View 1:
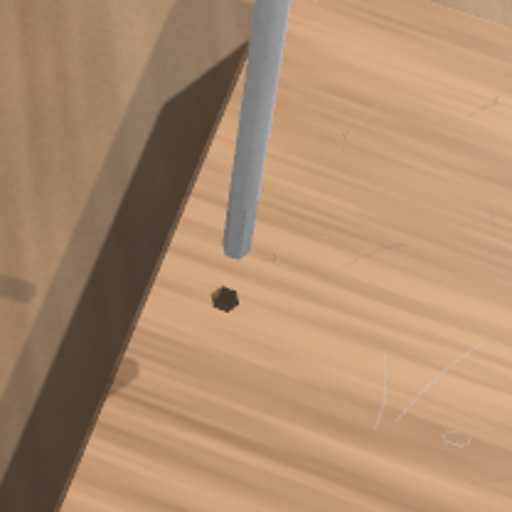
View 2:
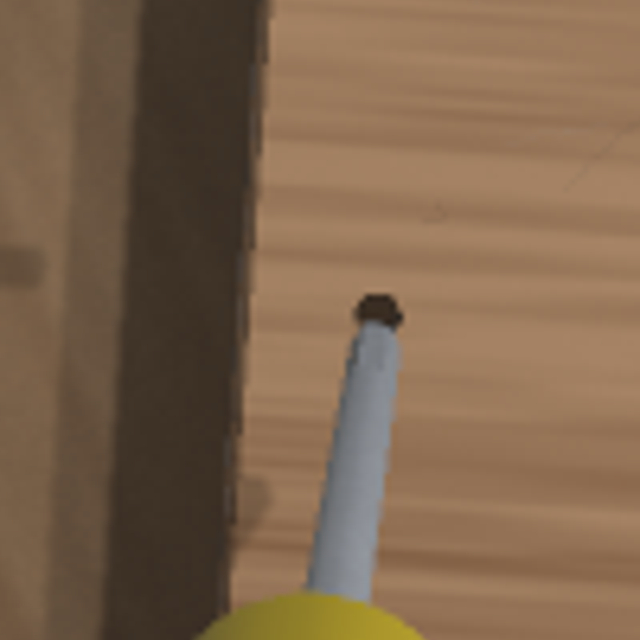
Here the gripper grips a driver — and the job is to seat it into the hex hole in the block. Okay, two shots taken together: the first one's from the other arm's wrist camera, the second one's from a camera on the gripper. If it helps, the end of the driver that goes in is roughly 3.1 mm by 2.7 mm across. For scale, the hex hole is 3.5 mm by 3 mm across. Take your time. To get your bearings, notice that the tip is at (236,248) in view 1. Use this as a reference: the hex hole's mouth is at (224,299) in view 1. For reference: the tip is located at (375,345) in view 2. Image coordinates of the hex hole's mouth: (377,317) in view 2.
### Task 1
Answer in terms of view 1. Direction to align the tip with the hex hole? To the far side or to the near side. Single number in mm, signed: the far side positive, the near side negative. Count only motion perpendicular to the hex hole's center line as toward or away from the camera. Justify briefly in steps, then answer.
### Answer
View 1: tip at (236,248), hex hole at (224,299)
View 2: tip at (375,345), hex hole at (377,317)
Let g be the gap along the axis, d the offset away from view 1's camera, and s the offset to the right in view 1
s ≈ -0.4 mm
In view 1 it looks 5.5 mm out along the axis: 0.5 g + 0.87 d = 5.5
In view 2 it looks 1.7 mm out along the axis: 0.3 g - 0.95 d + 0.11 s = 1.7
Solving: g = 9.2 mm, d = 1.1 mm
Answer: -1.1
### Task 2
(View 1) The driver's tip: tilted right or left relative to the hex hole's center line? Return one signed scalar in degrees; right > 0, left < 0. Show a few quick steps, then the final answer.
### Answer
Tip at (236,248)
30 mm back along its center line: (262,74)
If it were straight, that would be at (284,87)
The difference has a component of 25.3 px left
At about 10.61 px/mm, that's 25.3 / 10.61 = 2.4 mm
Its tail end leans asin(2.4 / 30) = 5° that way, so its tip points right
Answer: 5
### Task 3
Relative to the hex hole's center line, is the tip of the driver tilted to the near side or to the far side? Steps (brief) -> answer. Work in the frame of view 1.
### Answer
Tip at (236,248)
30 mm back along its center line: (262,74)
If it were straight, that would be at (284,87)
The difference has a component of 7.3 px to the far side
At about 8.92 px/mm, that's 7.3 / 8.92 = 0.8 mm
Its tail end leans asin(0.8 / 30) = 2° that way, so its tip points to the near side
Answer: Near side
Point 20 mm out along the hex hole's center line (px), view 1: (253,206)
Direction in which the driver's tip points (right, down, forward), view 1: [0.03, 0.38, 0.92]
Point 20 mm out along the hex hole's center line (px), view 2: (389,420)
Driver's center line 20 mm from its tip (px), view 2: (359,447)
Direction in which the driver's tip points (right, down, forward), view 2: [0.08, -0.13, 0.99]
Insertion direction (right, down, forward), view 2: [0.00, -0.16, 0.99]
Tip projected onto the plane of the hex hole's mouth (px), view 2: (370,300)
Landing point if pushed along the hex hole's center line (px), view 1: (223,290)
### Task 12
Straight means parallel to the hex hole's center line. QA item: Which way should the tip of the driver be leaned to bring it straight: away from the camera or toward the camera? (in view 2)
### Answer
The tip should be leaned 2° toward the camera.
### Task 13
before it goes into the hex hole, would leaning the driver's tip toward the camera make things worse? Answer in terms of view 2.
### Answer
no
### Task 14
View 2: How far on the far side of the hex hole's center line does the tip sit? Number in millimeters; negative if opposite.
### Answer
-1.1
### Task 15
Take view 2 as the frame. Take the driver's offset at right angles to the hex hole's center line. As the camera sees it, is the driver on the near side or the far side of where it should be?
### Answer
the near side
